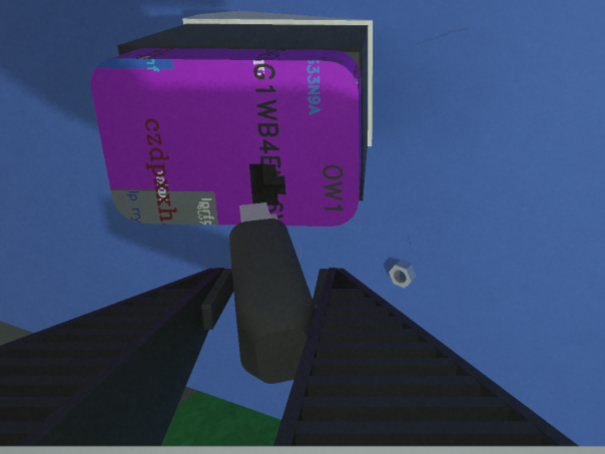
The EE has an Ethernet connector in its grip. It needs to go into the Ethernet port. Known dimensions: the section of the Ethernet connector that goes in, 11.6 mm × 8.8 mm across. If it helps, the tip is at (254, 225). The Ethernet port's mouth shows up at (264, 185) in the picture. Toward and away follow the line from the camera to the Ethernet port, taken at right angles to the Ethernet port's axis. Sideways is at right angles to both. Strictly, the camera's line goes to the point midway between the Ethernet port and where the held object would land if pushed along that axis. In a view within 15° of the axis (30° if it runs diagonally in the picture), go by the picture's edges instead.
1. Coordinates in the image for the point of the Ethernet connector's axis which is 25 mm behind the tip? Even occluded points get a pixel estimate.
(264, 269)
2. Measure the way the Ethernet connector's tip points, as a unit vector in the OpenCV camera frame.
[-0.28, -0.30, 0.91]
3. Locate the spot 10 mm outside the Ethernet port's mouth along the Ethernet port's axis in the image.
(255, 200)
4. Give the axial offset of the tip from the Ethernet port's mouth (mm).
13.3
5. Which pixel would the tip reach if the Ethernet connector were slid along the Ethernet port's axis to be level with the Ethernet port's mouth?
(265, 203)
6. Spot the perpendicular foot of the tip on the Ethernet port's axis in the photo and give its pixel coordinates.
(253, 205)
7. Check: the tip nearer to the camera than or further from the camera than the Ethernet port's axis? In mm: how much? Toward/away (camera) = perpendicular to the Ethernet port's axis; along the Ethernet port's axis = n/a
4.8 mm further
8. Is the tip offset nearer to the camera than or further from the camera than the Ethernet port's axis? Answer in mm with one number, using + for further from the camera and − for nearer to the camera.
+4.8
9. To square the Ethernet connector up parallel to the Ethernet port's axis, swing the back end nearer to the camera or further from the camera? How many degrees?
12° further
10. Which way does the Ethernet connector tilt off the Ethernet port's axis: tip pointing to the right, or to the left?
left
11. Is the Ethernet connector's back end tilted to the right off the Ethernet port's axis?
yes
